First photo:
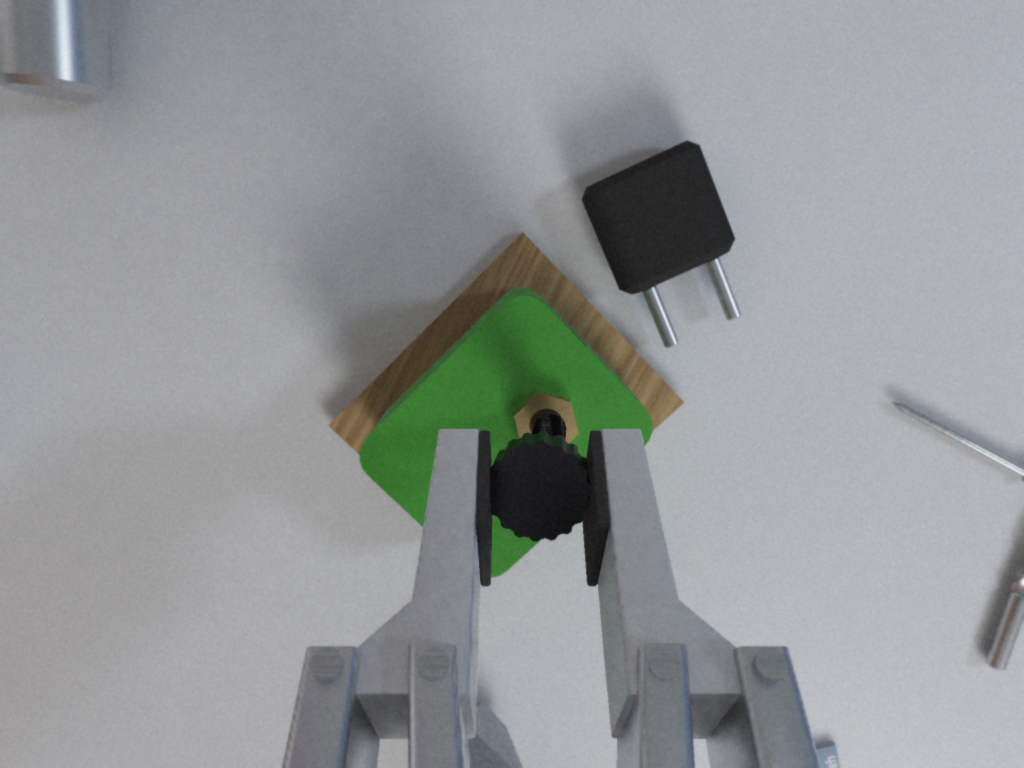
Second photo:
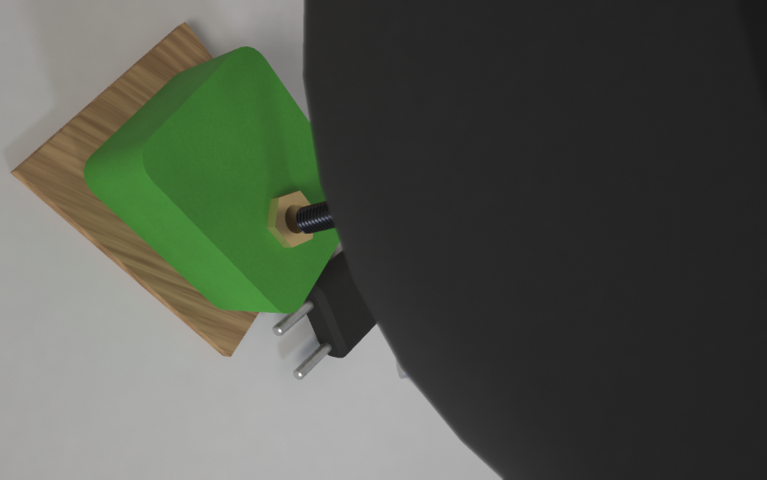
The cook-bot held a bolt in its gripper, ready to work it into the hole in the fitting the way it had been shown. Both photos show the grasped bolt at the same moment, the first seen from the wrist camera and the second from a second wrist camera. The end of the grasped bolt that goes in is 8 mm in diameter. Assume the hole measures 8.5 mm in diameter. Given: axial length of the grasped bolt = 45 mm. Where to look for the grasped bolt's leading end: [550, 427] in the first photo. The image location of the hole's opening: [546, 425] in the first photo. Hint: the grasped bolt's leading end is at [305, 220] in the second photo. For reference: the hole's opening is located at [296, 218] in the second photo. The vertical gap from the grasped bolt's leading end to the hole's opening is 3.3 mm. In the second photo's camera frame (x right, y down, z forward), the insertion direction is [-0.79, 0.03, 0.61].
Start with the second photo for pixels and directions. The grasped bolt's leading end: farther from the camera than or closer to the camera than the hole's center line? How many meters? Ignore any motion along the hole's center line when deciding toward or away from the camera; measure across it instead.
farther, 0.0002 m

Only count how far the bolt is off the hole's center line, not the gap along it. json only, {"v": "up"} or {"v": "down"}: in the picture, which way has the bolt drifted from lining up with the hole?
{"v": "down"}
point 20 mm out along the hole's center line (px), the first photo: [551, 448]
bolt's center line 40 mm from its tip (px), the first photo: [540, 482]
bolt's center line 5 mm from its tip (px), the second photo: [317, 217]
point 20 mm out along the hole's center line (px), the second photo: [348, 213]
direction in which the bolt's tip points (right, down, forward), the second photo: [-0.78, 0.14, 0.61]
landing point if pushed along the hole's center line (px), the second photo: [297, 221]
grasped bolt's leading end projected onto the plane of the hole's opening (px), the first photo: [549, 424]

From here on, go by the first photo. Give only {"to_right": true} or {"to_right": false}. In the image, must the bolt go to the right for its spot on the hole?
{"to_right": false}

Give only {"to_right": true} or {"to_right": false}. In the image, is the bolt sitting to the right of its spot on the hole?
{"to_right": true}
